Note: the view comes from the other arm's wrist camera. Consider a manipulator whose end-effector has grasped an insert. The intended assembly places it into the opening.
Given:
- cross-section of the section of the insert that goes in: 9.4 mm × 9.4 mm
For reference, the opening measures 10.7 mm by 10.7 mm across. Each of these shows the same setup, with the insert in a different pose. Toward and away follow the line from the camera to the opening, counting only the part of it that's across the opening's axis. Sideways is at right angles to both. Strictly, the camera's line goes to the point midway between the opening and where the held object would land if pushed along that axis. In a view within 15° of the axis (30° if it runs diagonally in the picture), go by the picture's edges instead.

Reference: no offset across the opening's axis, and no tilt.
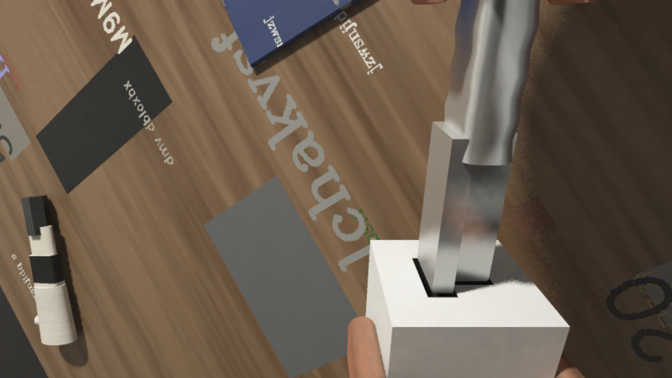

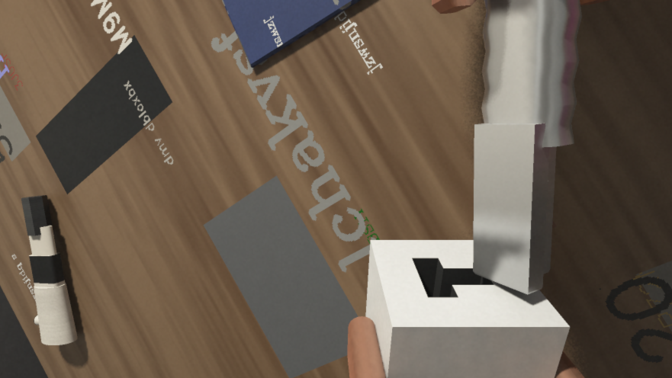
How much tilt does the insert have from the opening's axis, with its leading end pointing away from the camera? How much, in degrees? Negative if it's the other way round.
-8.1
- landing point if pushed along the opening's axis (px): (518, 281)

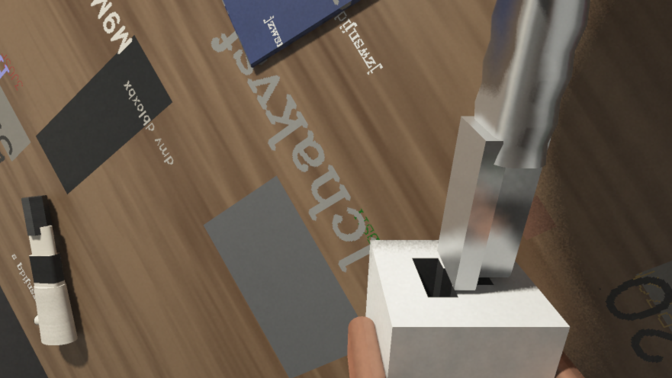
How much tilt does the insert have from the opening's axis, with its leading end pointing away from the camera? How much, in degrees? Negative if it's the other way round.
4.9
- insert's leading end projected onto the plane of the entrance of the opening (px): (474, 276)

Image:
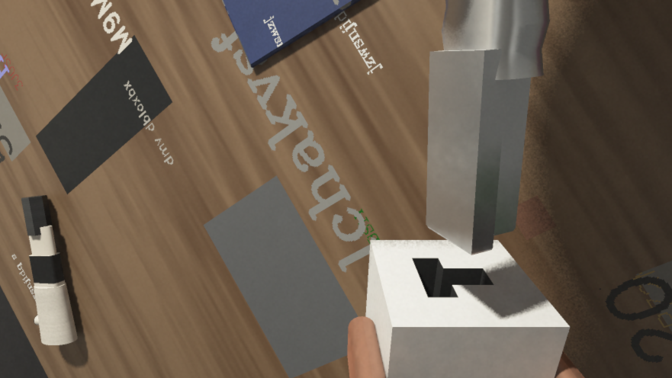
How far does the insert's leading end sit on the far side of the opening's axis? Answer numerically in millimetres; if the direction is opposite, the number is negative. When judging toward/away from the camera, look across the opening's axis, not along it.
-5.6
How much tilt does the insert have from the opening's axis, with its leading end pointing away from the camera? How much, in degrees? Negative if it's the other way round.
-1.4
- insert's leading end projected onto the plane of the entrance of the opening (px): (465, 300)

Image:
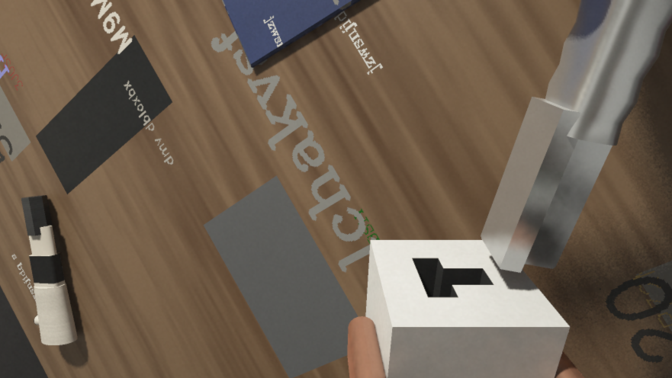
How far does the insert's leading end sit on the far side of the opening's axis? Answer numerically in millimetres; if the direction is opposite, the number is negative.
4.3
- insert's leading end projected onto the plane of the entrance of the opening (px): (515, 275)

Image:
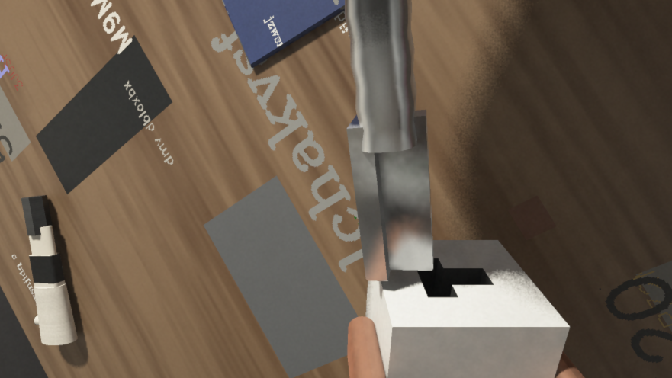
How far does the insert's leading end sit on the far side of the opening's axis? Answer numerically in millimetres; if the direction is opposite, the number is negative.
-2.7
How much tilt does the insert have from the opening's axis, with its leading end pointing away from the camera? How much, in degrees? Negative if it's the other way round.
3.0
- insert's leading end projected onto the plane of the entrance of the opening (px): (400, 277)

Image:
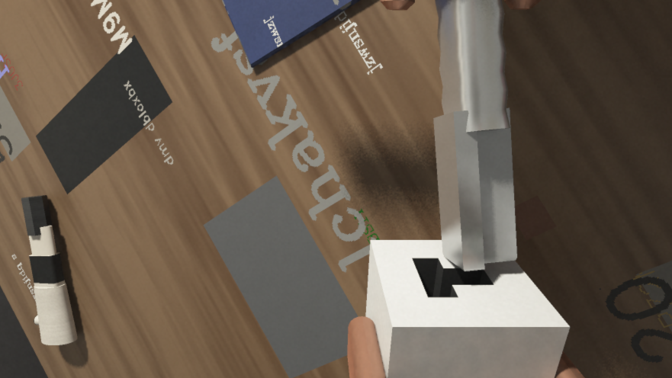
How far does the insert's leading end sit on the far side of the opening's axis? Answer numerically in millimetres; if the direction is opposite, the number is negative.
3.2
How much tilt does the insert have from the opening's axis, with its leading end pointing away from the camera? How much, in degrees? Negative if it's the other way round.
-14.3
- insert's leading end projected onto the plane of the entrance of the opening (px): (480, 271)

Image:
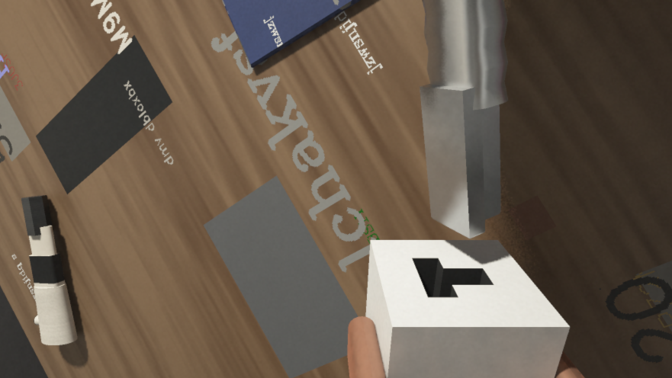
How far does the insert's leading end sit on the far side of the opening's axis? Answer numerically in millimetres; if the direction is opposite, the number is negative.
9.5
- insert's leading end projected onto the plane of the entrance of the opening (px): (467, 249)
